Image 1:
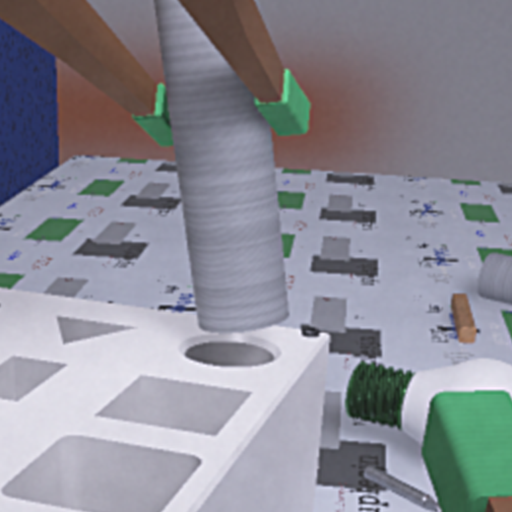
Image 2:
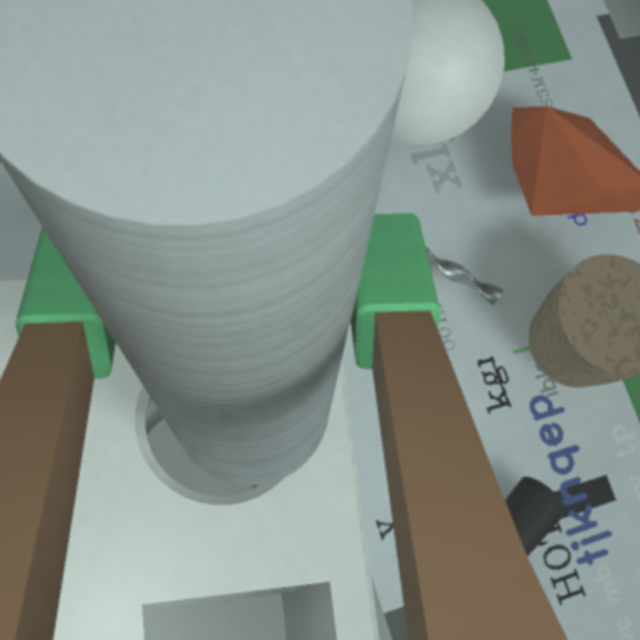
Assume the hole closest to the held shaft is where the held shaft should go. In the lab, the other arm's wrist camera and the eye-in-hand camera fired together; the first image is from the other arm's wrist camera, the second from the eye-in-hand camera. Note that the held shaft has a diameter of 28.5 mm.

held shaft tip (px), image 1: [243, 320]
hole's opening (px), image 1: [229, 349]
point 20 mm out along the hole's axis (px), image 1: [232, 287]
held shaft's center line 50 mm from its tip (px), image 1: [223, 151]
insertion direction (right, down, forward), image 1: [-0.04, 0.88, 0.48]
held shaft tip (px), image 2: [251, 407]
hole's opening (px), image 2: [221, 419]
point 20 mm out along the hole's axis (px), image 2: [234, 394]
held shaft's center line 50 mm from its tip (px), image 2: [237, 330]
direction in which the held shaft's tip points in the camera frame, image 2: [-0.05, 0.27, 0.96]
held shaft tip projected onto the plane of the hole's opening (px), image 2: [243, 419]
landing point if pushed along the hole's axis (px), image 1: [241, 351]
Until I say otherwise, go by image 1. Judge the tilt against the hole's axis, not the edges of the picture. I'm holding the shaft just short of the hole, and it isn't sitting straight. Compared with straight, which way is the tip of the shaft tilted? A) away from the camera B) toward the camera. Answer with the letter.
B
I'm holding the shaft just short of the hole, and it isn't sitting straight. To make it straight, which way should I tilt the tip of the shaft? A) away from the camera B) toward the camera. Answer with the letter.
A
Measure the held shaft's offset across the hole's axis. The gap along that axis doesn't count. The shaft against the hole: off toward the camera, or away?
toward the camera
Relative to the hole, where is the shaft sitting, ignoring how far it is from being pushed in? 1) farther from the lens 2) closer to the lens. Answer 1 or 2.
2
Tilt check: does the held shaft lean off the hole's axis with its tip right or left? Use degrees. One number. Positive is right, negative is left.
10
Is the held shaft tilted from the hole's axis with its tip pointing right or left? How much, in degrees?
right, 10°
